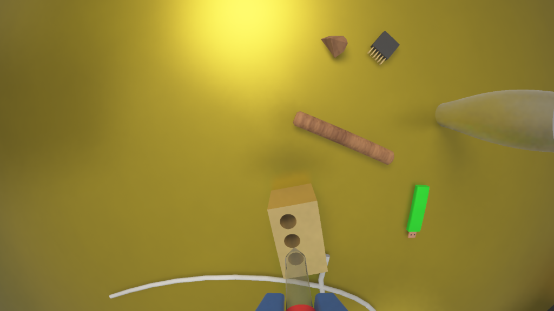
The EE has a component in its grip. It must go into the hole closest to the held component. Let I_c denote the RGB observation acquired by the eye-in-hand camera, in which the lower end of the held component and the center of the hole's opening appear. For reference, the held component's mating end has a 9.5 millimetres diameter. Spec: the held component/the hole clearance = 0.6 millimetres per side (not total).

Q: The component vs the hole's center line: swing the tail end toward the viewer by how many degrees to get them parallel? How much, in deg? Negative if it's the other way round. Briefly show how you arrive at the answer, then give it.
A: If it were straight, the component would be seen about 31° from end-on
It's seen about 34° from end-on
Its tail end leans 34 - 31 = 3° away from the viewer, so its tip points toward the viewer
=> +3
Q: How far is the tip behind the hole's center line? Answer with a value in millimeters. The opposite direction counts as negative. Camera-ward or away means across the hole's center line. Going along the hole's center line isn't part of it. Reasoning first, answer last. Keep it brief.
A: Tip at [294, 249], hole at [288, 221]
Gap along the axis ≈ 39.2 mm
Pushed straight in, it lands at [292, 218]
Its miss has a component of 2.8 px toward the viewer
Scale that way ≈ 1.42 px/mm
Offset = 2.8 / 1.42 = 2.0 mm
=> -2.0
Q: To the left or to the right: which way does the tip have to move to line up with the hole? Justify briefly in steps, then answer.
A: Tip at [294, 249], hole at [288, 221]
Gap along the axis ≈ 39.2 mm
Pushed straight in, it lands at [292, 218]
Its miss has a component of 4.7 px to the right
Scale that way ≈ 1.57 px/mm
Offset = 4.7 / 1.57 = 3.0 mm
=> left
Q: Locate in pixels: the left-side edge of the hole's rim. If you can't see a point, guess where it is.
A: [279, 221]
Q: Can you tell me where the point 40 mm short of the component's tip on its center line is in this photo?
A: [299, 307]
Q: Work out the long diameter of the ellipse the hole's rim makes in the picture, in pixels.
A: 17 px
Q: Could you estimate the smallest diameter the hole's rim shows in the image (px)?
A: 15 px
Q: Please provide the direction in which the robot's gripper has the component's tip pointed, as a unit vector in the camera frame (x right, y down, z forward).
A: [0.01, -0.21, 0.98]
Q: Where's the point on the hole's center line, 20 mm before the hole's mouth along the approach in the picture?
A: [288, 235]
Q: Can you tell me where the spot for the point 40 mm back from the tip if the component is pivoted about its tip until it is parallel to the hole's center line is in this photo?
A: [297, 303]
